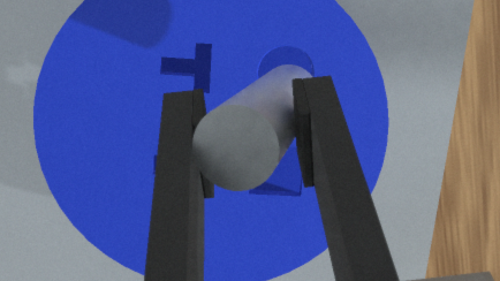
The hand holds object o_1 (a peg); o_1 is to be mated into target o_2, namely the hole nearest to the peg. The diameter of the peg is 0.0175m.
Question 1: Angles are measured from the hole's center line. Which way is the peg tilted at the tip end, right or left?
Right

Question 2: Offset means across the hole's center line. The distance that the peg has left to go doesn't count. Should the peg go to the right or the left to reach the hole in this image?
The right

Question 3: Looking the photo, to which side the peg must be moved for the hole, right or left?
Right

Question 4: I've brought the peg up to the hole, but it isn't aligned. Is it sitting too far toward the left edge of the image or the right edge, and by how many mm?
The left edge, 1.0 mm

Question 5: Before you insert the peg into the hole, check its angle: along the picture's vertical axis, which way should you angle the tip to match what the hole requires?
Up

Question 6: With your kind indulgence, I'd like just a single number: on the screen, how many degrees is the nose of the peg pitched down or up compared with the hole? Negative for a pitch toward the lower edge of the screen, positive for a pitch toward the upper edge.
-6°

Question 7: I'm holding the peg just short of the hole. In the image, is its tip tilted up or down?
Down
